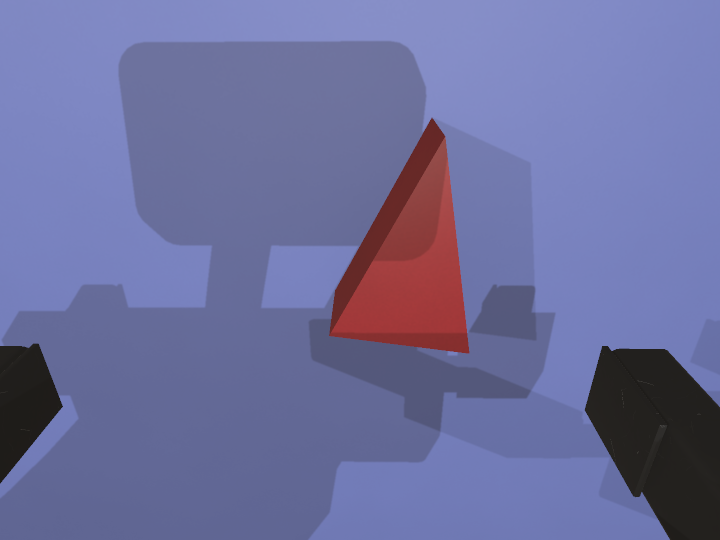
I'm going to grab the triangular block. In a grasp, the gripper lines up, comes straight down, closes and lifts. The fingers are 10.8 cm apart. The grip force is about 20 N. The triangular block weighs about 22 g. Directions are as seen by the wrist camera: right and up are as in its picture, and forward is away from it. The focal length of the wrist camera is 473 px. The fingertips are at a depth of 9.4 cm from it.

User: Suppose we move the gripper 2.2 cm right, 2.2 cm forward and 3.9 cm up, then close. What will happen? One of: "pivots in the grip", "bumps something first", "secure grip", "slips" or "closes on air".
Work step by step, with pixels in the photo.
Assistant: Open fingertips: (197, 197) and (636, 197)
Their height above the table: 1.4 cm
Way in: clear.
The fingers overlap it by 1.0 cm from their tips.
Width at the pads: 1.6 cm
Once gripped, the pads press on it about 20° from head-on.
Weight: about 22 g
Center of mass: (409, 263), 1.9 cm horizontally from the middle of where it's gripped
The pads can hold that.
Answer: secure grip

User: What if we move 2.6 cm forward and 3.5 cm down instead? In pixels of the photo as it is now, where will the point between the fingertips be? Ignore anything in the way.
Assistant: (328, 489)

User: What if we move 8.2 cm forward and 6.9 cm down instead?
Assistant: (338, 513)

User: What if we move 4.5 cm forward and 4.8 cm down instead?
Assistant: (332, 503)

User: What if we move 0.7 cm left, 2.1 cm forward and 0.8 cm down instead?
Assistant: (296, 389)

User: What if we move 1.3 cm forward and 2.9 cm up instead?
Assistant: (323, 234)

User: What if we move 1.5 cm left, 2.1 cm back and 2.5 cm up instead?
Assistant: (210, 244)

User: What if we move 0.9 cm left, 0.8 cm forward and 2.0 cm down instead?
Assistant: (280, 461)

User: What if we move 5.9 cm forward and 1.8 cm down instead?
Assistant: (334, 390)
